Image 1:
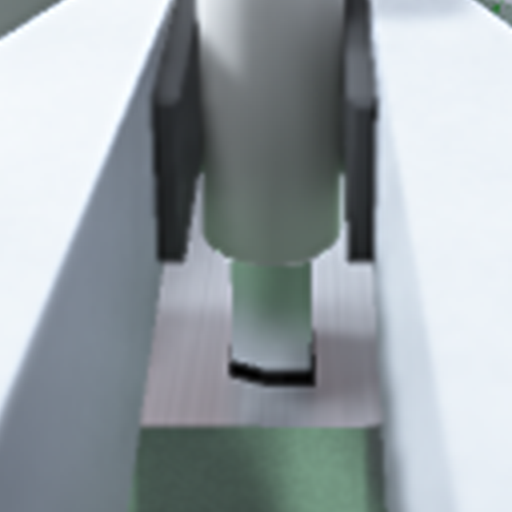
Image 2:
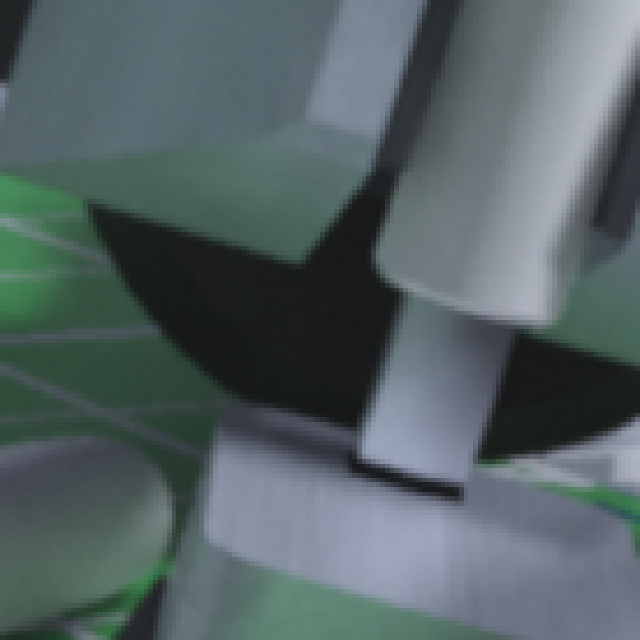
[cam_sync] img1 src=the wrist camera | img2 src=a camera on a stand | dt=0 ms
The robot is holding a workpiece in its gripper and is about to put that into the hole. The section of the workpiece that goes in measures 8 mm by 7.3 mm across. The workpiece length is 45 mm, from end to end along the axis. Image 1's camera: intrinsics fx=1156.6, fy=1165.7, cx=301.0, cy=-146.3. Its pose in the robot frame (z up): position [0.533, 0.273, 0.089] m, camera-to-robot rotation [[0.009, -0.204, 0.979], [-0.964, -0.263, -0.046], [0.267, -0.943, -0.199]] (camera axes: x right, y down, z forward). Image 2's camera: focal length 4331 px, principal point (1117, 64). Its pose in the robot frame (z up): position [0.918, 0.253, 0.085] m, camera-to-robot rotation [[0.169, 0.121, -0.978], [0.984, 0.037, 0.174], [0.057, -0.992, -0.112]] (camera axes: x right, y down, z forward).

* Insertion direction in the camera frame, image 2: [-0.32, 0.95, 0.06]
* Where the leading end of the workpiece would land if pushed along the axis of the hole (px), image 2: (405, 478)
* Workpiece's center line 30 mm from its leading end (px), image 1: (271, 40)
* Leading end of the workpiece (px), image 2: (410, 463)
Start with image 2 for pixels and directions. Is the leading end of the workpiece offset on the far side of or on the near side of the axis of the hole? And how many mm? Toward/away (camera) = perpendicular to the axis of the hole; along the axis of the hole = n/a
Near side, 0.3 mm
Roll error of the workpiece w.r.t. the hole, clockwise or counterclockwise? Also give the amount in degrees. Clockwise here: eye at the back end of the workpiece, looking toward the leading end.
0°
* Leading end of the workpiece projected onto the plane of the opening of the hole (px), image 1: (272, 353)
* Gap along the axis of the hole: 1.1 mm
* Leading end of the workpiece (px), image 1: (272, 343)
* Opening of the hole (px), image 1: (272, 355)
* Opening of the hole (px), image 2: (405, 477)
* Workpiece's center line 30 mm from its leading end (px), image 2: (548, 36)
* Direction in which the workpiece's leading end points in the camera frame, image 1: [0.00, 0.98, 0.20]
